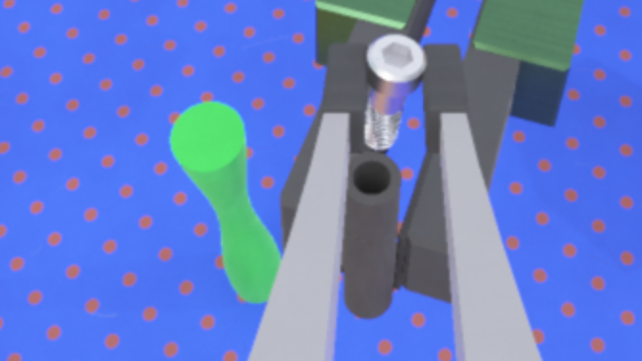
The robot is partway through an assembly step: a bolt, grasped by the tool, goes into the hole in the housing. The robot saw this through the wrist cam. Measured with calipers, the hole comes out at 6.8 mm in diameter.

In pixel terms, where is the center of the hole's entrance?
[371, 177]
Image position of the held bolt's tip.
[379, 135]
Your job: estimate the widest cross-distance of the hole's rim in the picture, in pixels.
39 px
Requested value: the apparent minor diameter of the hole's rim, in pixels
34 px
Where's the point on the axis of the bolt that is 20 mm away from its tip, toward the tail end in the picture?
[395, 63]
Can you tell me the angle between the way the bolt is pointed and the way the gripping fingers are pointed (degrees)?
65°
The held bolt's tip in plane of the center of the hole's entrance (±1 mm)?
no
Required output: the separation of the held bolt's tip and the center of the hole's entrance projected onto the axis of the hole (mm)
10.0 mm
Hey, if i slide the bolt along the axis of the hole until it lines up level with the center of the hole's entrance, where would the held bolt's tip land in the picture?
[377, 166]
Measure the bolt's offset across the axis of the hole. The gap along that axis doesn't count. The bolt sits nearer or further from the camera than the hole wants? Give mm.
Further, 2.3 mm.
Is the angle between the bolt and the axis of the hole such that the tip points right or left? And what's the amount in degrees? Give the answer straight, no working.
left, 6°
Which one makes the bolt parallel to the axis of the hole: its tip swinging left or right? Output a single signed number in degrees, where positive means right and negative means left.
6
